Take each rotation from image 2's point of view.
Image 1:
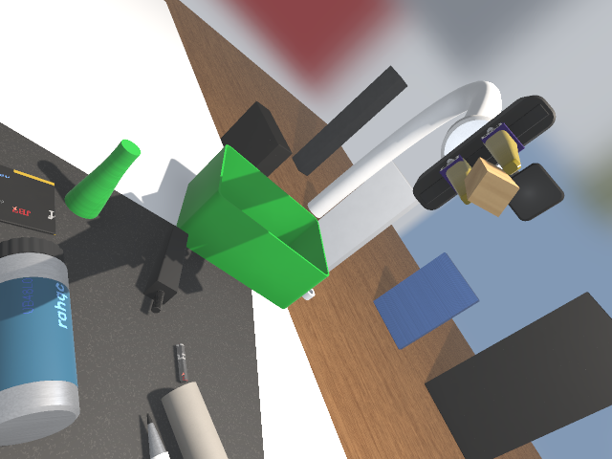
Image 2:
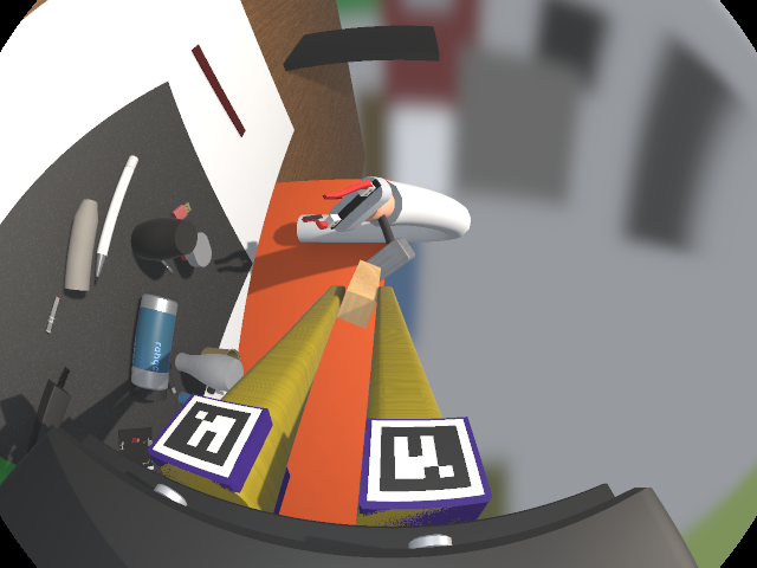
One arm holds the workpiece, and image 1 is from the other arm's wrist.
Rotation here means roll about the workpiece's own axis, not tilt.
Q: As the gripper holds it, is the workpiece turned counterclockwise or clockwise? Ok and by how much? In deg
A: clockwise, 21 degrees
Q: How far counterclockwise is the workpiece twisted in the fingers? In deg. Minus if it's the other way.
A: -21
